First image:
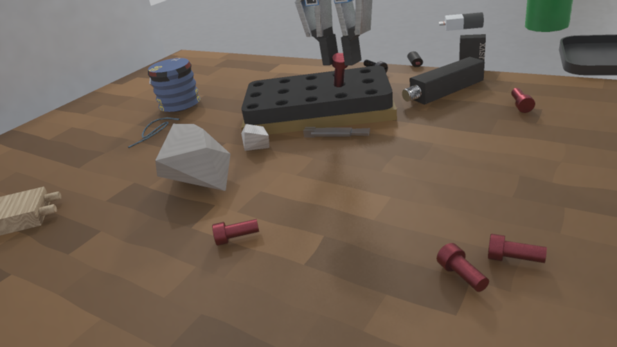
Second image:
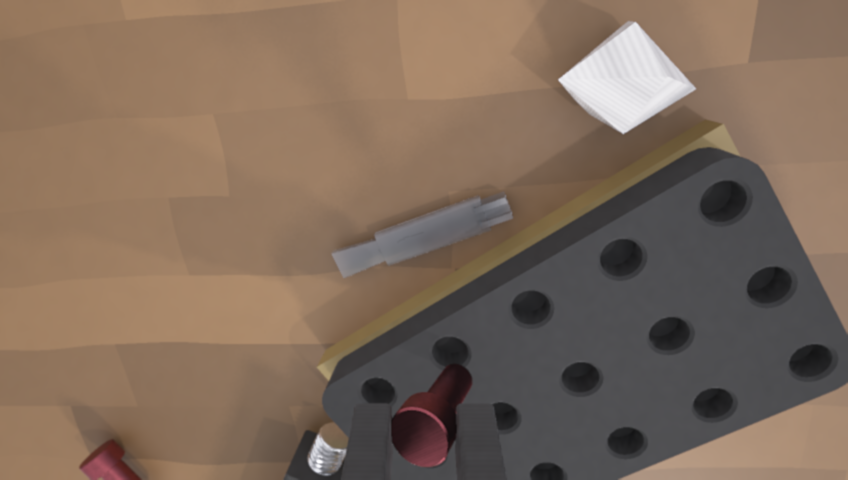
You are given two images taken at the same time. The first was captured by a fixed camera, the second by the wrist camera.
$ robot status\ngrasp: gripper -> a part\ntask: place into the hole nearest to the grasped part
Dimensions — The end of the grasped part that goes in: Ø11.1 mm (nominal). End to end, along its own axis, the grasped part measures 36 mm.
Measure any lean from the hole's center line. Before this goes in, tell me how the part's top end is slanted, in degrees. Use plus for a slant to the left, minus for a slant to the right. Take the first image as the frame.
-8°
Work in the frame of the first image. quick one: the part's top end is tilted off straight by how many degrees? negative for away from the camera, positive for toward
+16°
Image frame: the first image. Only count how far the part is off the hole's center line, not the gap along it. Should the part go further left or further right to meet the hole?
right
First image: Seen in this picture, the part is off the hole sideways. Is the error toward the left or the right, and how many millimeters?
Toward the left, 2 mm
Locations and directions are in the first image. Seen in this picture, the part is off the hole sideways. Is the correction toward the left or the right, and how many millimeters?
Toward the right, 2 mm
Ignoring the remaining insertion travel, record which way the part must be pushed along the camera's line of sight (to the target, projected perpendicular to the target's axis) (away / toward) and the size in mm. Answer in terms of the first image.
Toward, 3 mm
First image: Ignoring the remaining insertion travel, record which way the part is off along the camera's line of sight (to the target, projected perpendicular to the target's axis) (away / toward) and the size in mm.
Away, 3 mm
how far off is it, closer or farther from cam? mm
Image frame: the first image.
farther, 3 mm
